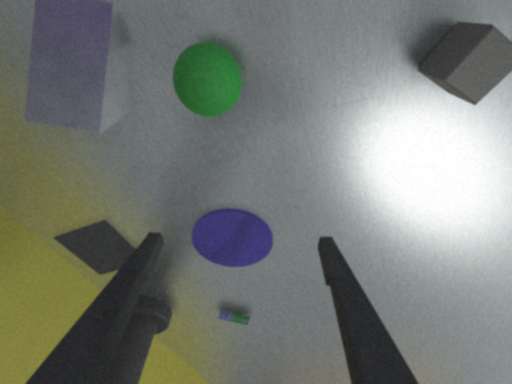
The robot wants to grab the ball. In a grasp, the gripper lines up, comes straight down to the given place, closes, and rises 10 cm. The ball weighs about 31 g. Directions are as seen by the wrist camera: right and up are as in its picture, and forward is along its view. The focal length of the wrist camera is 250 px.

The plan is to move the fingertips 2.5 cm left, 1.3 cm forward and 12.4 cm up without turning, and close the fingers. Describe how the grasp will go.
A finger catches its edge, and pushes it aside.
